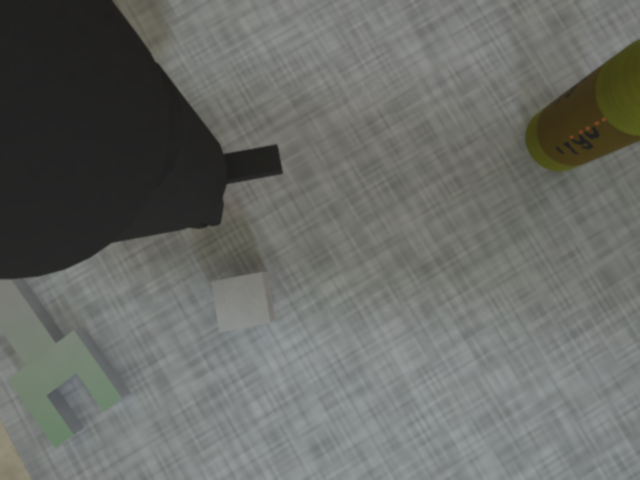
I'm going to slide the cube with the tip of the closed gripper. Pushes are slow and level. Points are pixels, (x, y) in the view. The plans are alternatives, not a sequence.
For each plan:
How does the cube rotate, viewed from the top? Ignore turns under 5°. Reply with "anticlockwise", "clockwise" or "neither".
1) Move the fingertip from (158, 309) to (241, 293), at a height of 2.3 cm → clockwise
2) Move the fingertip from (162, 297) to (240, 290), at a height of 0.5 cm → clockwise
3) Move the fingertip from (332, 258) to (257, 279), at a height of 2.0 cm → anticlockwise
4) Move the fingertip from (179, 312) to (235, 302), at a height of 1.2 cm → neither
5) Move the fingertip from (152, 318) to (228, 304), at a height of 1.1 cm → neither
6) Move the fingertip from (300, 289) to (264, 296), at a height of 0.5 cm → neither
